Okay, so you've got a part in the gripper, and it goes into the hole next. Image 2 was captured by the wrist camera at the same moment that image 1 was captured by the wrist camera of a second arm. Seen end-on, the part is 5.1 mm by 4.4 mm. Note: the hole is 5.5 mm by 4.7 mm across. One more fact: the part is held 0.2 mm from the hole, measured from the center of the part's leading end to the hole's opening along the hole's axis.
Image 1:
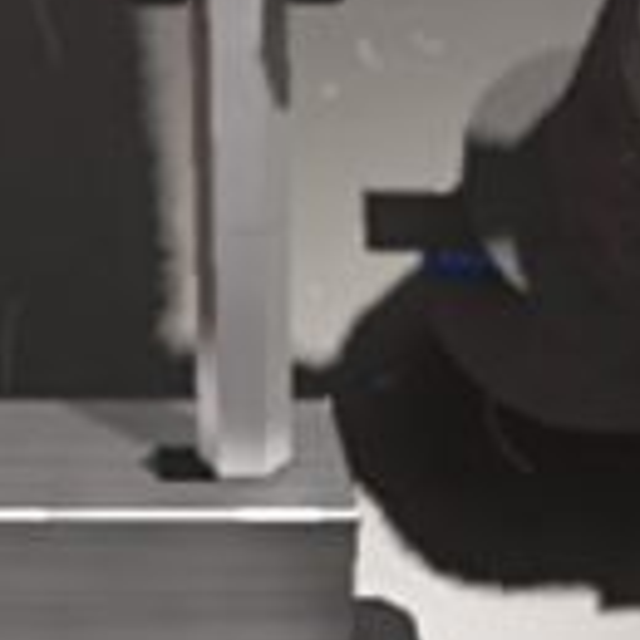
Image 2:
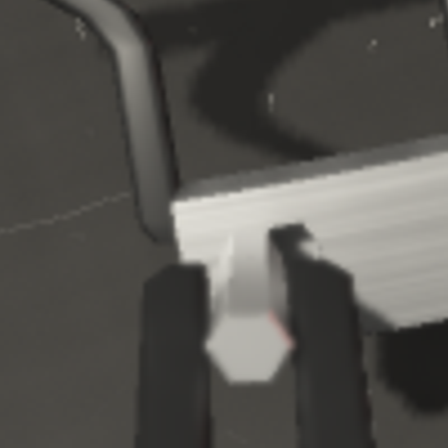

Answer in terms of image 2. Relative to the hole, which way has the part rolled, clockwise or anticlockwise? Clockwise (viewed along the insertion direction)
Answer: Clockwise
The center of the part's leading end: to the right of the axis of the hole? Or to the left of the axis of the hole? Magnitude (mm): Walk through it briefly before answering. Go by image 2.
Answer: Tip at [250, 256], hole at [290, 252]
Gap along the axis ≈ 0.2 mm
Pushed straight in, it lands at [250, 256]
Its miss has a component of 39.4 px to the left
Scale that way ≈ 12.07 px/mm
Offset = 39.4 / 12.07 = 3.3 mm
Answer: 3.3 mm left
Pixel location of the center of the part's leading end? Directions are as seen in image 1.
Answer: [244, 461]
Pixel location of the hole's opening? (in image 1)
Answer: [186, 463]
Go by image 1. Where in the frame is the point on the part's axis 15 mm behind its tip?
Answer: [242, 211]
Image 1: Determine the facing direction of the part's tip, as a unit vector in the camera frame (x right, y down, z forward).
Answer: [0.03, 0.98, 0.19]
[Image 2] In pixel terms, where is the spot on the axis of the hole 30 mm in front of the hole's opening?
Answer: [284, 322]
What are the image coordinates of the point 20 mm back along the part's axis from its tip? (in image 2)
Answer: [250, 298]
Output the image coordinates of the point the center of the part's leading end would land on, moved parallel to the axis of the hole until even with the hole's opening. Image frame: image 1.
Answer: [244, 464]
